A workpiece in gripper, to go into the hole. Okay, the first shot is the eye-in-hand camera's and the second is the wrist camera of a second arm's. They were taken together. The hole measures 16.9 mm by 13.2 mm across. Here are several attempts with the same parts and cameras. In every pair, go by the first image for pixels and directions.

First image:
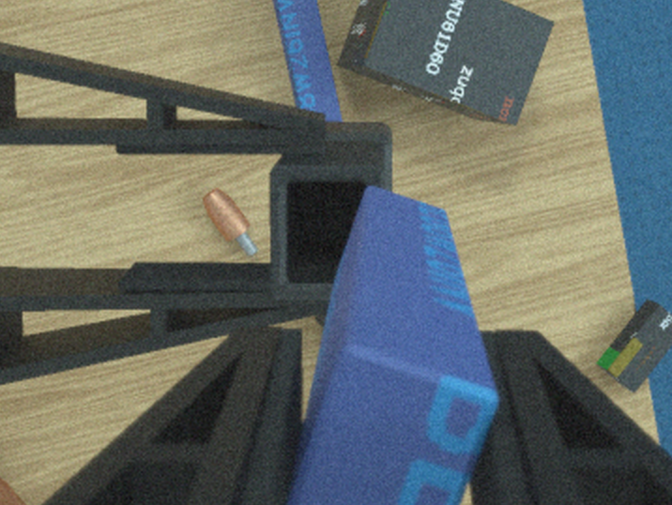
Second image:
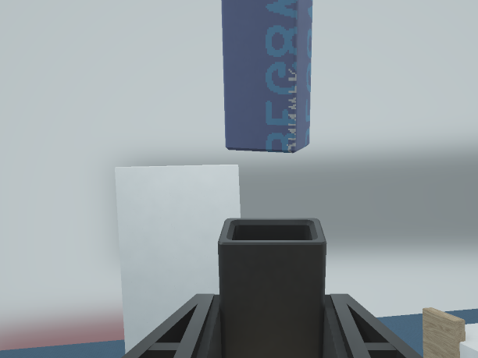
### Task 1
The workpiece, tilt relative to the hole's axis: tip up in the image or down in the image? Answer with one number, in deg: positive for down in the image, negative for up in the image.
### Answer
0
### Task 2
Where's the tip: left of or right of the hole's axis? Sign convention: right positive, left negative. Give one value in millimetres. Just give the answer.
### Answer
10
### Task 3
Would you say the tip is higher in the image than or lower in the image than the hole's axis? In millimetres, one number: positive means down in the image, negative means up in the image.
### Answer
-1
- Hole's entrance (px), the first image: (326, 233)
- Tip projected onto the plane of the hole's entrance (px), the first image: (390, 229)
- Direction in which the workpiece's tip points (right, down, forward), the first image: [0.01, -0.14, 0.99]

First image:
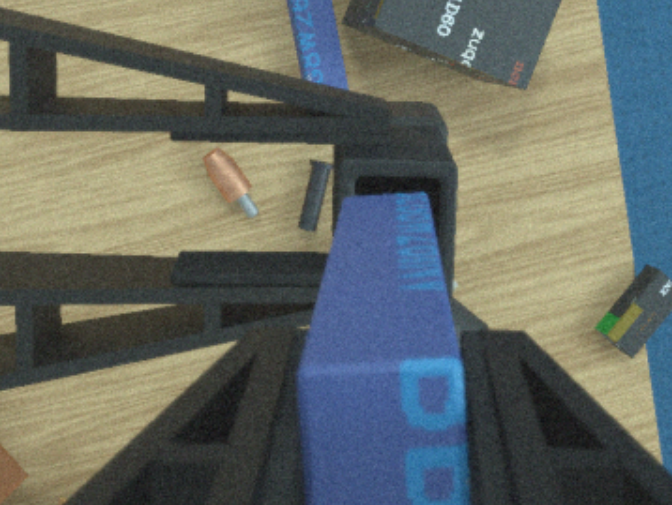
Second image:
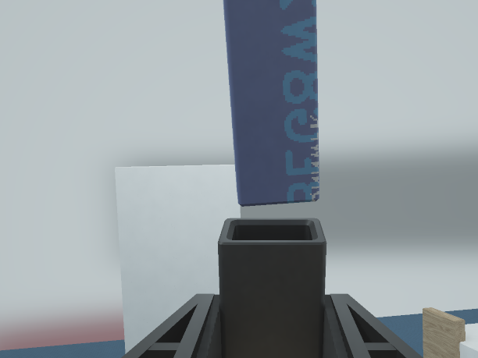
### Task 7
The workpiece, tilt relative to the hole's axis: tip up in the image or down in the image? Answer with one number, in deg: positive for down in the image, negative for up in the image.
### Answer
3
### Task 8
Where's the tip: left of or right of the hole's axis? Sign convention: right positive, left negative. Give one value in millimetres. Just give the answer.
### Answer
-1
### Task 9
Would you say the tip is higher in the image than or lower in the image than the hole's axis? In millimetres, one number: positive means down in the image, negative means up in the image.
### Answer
1
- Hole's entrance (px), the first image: (396, 231)
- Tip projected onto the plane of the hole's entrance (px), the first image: (387, 236)
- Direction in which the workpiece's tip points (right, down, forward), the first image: [0.01, -0.14, 0.99]

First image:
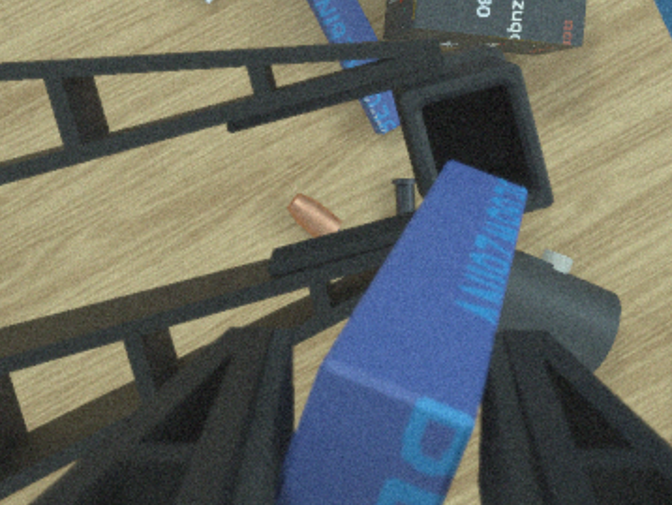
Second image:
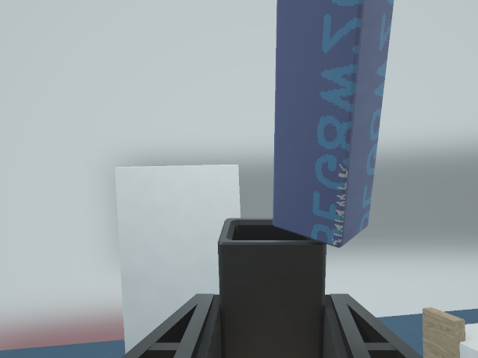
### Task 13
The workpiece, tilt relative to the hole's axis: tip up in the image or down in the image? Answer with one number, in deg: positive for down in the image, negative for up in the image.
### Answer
-3
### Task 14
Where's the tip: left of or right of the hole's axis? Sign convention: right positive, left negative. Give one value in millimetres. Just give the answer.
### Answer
-1
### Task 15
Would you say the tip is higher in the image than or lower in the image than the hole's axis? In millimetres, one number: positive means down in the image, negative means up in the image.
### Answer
11
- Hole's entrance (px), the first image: (477, 150)
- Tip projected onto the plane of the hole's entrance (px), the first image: (468, 222)
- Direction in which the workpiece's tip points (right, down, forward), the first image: [0.17, -0.19, 0.97]
